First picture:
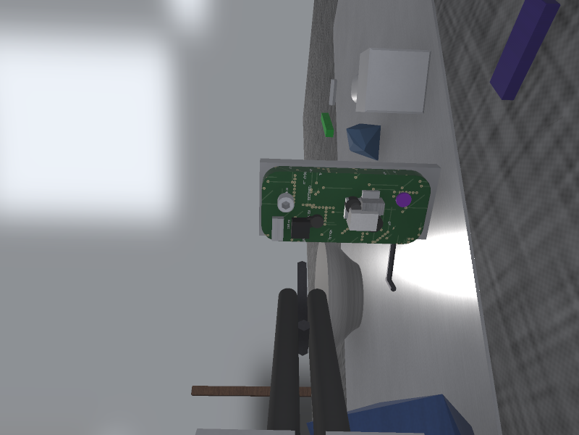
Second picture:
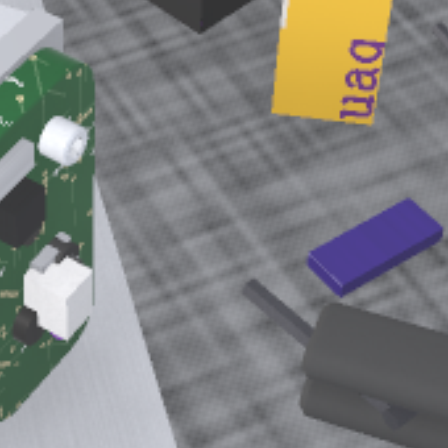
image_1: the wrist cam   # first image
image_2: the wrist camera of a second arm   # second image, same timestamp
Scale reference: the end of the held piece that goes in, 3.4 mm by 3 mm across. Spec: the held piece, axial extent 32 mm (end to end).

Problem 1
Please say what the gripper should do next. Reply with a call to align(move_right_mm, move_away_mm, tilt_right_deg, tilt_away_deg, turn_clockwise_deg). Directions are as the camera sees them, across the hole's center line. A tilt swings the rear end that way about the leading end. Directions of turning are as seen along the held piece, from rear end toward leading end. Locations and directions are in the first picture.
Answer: align(-4.4, -5.9, 3, -16, 2)
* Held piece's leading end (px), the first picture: [302, 263]
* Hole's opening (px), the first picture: [285, 205]
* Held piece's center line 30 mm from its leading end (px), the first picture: [302, 344]
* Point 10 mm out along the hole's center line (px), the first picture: [286, 216]
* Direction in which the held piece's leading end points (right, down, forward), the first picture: [0.02, -0.67, 0.74]
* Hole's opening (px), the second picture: [77, 147]
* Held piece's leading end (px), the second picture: [248, 286]
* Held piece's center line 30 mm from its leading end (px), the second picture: [395, 411]
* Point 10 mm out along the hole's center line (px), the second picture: [129, 173]
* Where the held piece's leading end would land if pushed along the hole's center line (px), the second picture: [57, 189]
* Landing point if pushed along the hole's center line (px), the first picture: [297, 217]
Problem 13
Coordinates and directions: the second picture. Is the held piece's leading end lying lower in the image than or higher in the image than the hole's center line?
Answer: Lower
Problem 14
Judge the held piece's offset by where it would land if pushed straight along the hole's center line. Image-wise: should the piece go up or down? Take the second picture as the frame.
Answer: Up
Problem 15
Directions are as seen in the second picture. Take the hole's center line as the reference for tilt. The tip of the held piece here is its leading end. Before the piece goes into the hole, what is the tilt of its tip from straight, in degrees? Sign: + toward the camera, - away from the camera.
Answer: -12°
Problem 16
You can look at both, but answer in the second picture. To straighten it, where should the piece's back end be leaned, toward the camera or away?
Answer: It should be leaned away from the camera.
